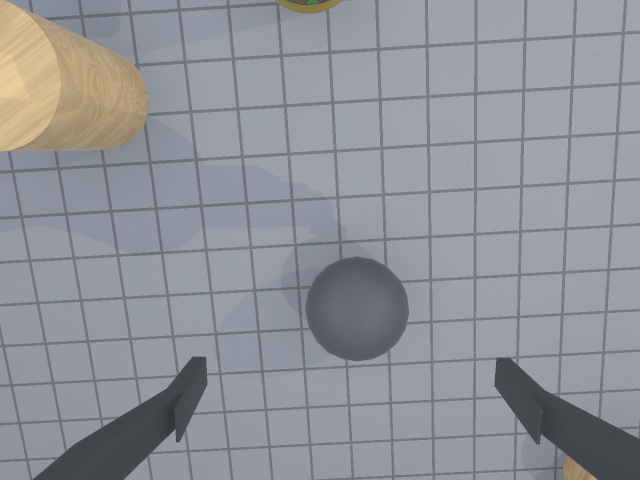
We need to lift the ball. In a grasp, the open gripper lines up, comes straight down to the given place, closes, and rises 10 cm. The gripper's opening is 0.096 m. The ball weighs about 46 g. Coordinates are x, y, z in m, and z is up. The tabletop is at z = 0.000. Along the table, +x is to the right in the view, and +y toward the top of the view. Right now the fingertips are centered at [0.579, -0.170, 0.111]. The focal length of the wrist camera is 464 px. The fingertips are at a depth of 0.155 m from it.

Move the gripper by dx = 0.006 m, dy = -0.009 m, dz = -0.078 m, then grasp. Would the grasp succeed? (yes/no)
yes
